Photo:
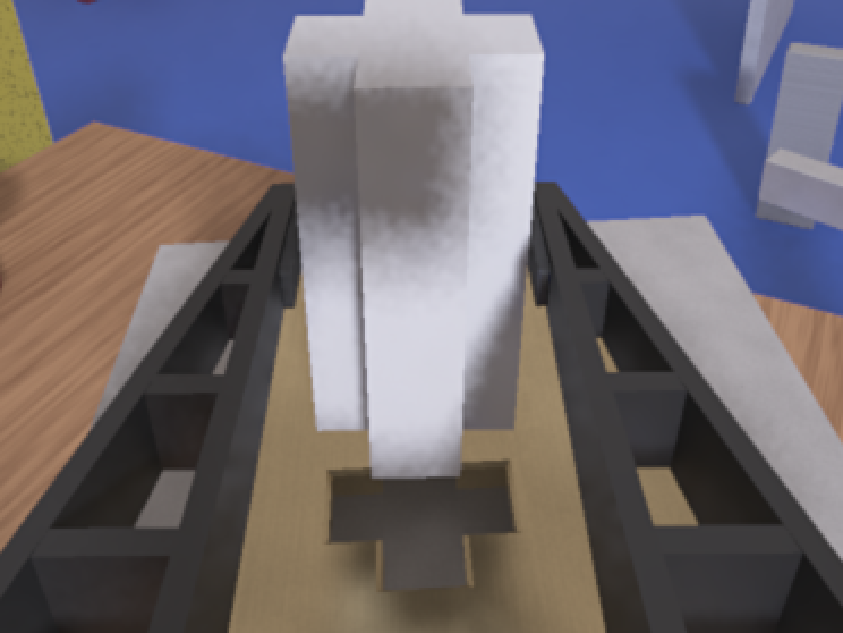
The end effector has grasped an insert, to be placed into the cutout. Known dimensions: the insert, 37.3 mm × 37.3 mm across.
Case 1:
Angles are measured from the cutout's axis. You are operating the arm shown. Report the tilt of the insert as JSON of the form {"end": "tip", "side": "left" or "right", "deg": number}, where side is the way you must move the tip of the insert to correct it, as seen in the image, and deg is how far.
{"end": "tip", "side": "right", "deg": 2}
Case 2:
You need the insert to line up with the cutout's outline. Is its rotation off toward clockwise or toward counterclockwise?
It's off toward clockwise.
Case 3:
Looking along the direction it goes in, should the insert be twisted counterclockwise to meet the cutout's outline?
Yes.
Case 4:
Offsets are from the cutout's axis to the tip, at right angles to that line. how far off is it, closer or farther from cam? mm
farther, 5.1 mm
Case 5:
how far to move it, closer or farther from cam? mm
closer, 5.1 mm
